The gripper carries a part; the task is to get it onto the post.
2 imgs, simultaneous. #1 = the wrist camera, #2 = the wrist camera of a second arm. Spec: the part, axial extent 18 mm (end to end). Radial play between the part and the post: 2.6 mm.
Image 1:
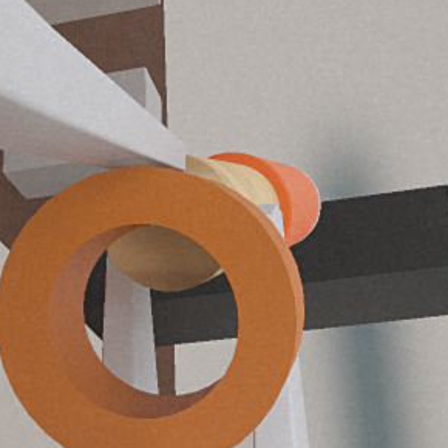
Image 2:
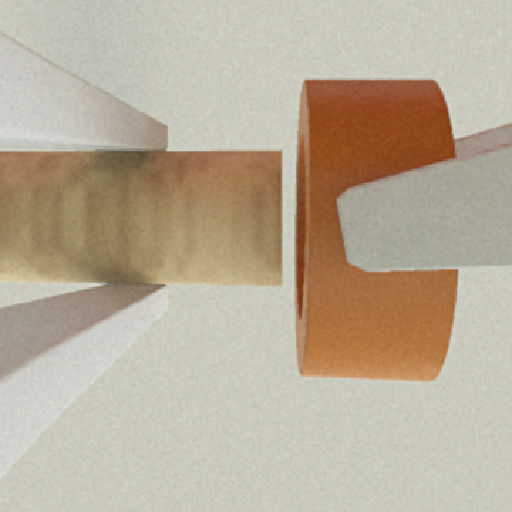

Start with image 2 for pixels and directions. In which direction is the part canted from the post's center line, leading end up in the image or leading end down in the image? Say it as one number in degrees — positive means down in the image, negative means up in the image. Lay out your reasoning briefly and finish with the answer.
Leading end at (300, 225)
10 mm back along its center line: (370, 227)
If it were straight, that would be at (370, 226)
The difference has a component of 1.0 px down in the image
At about 6.89 px/mm, that's 1.0 / 6.89 = 0.1 mm
Its back end leans asin(0.1 / 10) = 1° that way, so its leading end points up in the image
Answer: -1

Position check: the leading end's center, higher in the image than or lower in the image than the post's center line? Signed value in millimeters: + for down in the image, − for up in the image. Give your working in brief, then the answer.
Leading end at (300, 225), post at (282, 218)
Gap along the axis ≈ 2.7 mm
Pushed straight on, it lands at (282, 225)
Its miss has a component of 7.6 px down in the image
Scale that way ≈ 6.47 px/mm
Offset = 7.6 / 6.47 = 1.2 mm
Answer: +1.2

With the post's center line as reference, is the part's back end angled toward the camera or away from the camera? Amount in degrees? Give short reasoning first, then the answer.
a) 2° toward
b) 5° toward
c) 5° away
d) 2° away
If it were straight, the part would be seen about 91° from end-on
It's seen about 93° from end-on
Its back end leans 93 - 91 = 2° away from the camera, so its leading end points toward the camera
Answer: d

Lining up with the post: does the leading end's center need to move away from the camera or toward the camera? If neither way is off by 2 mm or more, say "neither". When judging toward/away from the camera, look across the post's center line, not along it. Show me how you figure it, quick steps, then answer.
Image 2: leading end at (300, 225), post at (282, 218)
Image 1: leading end at (166, 309), post at (168, 222)
Let g be the gap along the axis, d the offset away from image 2's camera, and s the offset downward in image 2
s ≈ 1.2 mm
In image 2 it looks 2.7 mm out along the axis: 1.0 g = 2.7
In image 1 it looks 13.5 mm across the axis (down is positive): -0.98 d + 0.22 s = 13.5
Solving: g = 2.7 mm, d = -13.5 mm
Answer: Away
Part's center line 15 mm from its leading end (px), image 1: (145, 319)
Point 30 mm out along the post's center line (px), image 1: (118, 230)
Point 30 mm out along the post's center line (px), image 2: (474, 219)
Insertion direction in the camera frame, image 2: [-0.99, 0.00, 0.14]
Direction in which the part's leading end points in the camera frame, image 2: [-0.99, -0.02, 0.11]
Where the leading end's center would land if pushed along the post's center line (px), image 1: (170, 307)
